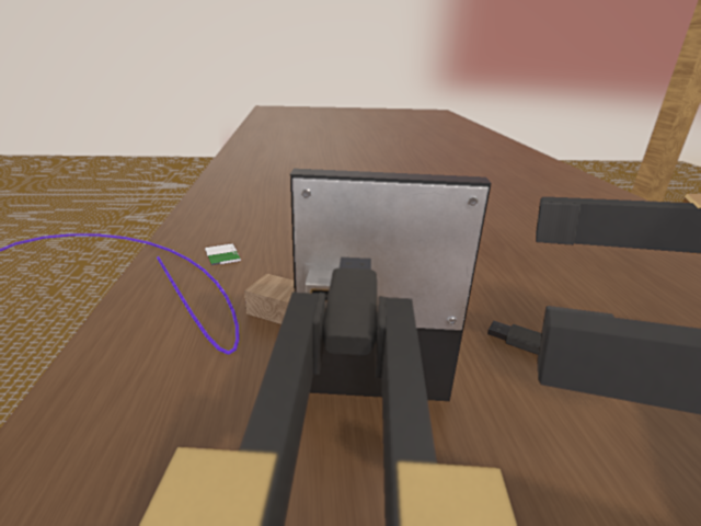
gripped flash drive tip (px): [355, 262]
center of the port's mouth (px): [326, 295]
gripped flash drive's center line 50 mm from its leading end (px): [348, 342]
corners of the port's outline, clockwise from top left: [311, 289], [341, 291], [341, 301], [311, 299]
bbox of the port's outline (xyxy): [311, 289, 341, 301]
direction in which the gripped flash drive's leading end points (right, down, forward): [0.05, -0.46, 0.89]
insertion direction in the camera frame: [0.05, -0.46, 0.89]
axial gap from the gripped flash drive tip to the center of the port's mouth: 3.6 mm
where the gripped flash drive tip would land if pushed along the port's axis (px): [356, 258]

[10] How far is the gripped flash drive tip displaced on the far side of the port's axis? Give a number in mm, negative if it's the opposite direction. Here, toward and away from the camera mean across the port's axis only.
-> -19.2

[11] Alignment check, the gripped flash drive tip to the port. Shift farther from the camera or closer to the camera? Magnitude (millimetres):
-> farther, 19.2 mm

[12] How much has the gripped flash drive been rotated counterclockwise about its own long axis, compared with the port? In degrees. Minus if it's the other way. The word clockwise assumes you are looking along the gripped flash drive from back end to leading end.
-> 0
